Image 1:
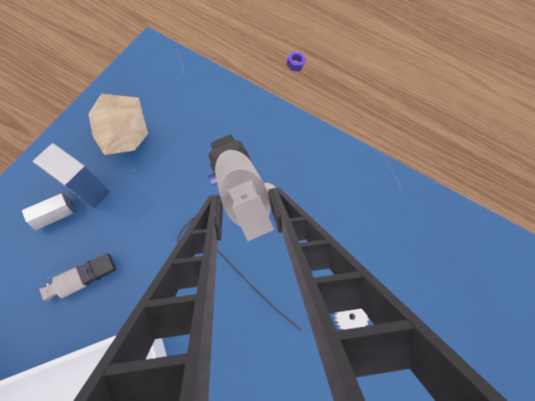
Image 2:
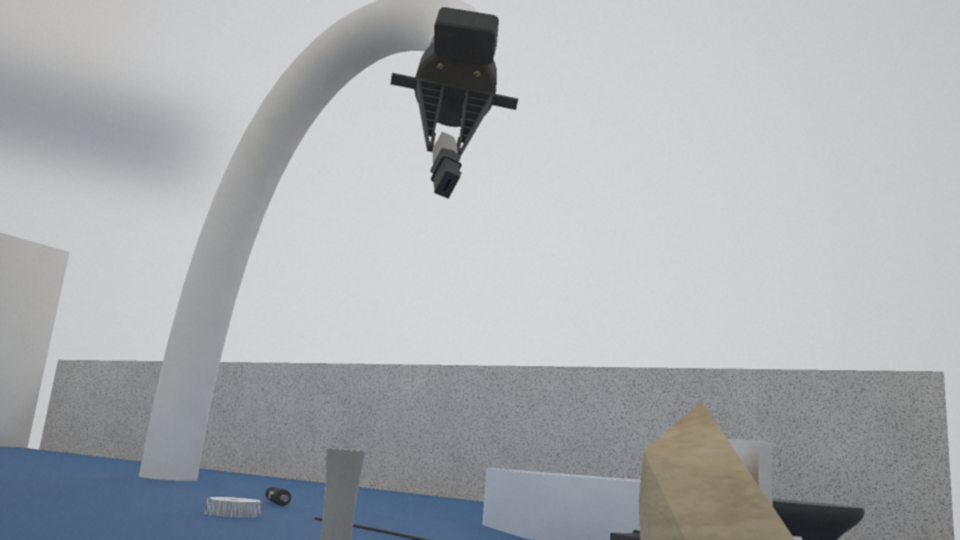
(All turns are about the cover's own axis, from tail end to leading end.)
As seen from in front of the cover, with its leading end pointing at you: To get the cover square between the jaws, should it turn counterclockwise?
Yes
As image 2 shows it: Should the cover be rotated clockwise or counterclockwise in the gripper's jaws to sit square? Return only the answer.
Counterclockwise
